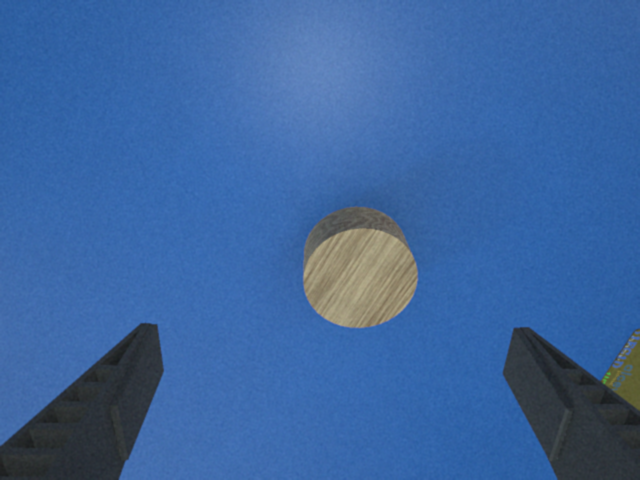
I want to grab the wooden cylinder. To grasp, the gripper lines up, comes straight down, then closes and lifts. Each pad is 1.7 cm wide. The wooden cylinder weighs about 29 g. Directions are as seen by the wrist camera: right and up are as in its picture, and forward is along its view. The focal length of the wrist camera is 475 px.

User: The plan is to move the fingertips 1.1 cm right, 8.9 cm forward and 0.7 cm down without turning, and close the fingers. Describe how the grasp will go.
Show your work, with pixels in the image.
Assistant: Open fingertips: (246, 320) and (458, 323)
Their height above the table: 1.3 cm
Way in: clear.
The fingers overlap it by 1.1 cm from their tips.
They only catch its edge, so the first finger pushes it aside.
Answer: A finger catches its edge, and pushes it aside.

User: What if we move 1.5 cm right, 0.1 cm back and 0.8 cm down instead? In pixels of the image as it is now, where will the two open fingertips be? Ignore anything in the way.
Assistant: (211, 374) and (559, 377)

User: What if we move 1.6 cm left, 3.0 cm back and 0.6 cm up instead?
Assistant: (47, 350) and (486, 353)

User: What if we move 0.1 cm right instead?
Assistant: (165, 347) and (511, 350)

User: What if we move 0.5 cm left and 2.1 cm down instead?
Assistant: (143, 420) and (489, 421)
